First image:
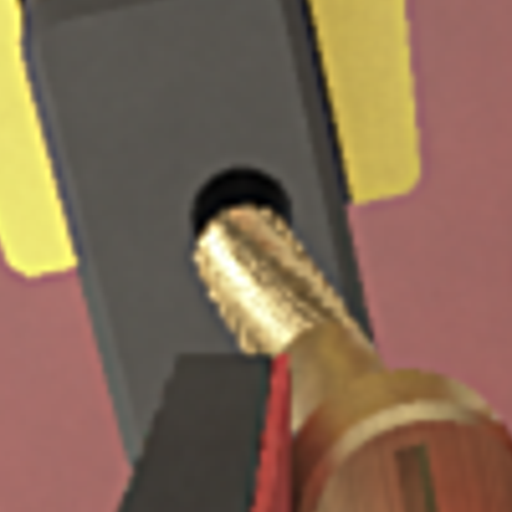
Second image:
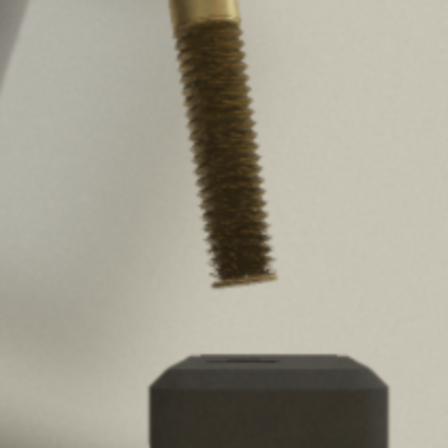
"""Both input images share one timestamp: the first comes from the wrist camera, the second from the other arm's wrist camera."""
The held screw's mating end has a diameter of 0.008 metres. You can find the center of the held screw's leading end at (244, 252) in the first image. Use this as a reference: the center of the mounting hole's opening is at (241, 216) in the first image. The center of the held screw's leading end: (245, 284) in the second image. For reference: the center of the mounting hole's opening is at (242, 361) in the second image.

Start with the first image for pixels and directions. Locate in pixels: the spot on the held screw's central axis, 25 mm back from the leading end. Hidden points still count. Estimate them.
(312, 356)
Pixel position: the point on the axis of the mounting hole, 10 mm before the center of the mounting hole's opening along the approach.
(248, 254)
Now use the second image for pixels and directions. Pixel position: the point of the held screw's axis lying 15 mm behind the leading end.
(225, 151)
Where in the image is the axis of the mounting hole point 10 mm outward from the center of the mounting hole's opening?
(242, 271)
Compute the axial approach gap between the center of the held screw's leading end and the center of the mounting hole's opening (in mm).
9
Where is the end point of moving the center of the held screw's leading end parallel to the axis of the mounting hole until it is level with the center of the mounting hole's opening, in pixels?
(245, 361)
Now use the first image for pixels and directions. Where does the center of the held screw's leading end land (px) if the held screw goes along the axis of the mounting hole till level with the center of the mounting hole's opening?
(238, 220)
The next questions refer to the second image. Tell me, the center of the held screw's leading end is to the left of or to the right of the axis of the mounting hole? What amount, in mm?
0 mm
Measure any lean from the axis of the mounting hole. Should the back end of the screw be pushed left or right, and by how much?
Right, 8°
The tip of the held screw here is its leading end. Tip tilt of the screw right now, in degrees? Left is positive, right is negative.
-8°
